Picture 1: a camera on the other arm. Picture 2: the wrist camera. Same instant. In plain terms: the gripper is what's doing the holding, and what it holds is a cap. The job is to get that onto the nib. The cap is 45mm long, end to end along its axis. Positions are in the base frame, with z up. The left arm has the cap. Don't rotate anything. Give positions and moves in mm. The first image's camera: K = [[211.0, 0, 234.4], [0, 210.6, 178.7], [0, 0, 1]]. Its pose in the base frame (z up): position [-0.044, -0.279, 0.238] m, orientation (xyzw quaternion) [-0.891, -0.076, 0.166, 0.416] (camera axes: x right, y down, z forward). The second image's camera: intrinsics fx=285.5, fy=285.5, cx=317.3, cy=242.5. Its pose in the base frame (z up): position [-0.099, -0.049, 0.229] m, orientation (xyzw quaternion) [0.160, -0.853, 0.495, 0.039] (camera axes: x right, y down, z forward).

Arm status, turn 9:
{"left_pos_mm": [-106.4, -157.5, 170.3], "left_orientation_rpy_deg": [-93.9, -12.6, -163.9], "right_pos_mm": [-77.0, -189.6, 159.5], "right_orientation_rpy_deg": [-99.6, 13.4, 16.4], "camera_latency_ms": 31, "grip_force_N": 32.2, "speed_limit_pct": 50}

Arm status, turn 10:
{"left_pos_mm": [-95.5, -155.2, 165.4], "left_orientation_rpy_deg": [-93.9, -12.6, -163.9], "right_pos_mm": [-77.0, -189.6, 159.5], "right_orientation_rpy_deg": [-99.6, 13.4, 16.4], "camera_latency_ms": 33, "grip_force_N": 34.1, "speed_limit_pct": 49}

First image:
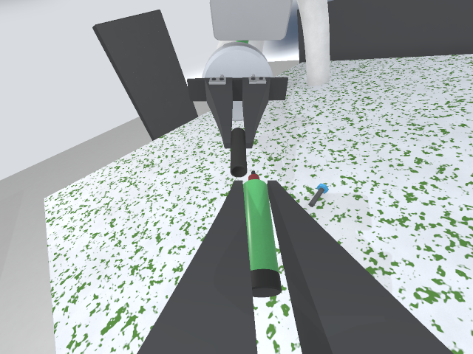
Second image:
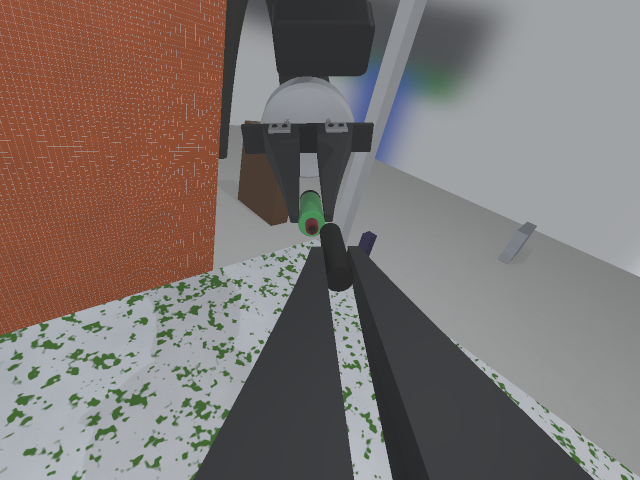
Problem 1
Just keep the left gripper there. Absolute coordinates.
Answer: [-95.5, -155.2, 165.4]
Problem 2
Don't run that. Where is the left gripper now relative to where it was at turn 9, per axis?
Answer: [10.9, 2.3, -4.9]
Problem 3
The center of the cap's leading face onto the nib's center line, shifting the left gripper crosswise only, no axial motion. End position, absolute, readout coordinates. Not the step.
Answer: [-86.8, -152.7, 163.6]
